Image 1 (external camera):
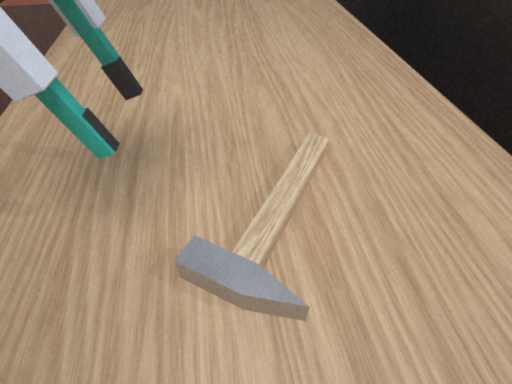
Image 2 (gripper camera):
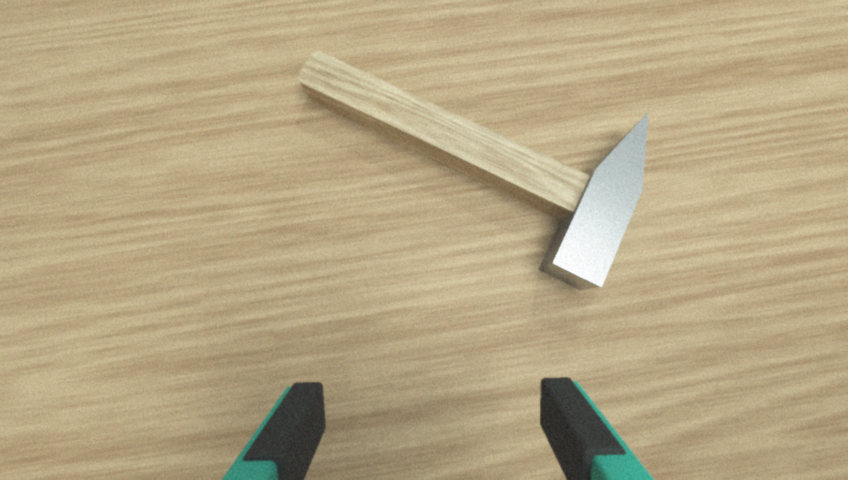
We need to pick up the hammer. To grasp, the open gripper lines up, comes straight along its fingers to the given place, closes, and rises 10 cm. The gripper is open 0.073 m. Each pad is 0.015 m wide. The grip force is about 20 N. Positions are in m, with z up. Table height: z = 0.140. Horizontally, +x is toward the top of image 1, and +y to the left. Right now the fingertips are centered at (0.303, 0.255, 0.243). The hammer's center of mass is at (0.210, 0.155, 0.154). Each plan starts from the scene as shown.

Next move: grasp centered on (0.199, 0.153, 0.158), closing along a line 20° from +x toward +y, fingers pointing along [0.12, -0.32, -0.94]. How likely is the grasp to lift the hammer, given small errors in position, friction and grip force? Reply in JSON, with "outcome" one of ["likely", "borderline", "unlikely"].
{"outcome": "borderline"}

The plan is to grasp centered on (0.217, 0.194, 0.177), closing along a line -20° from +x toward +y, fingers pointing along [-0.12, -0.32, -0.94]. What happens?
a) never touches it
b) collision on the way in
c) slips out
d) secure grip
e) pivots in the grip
a

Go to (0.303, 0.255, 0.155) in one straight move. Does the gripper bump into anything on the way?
No

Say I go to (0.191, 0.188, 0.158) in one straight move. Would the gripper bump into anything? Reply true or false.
true

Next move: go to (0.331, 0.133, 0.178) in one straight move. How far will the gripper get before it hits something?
All the way
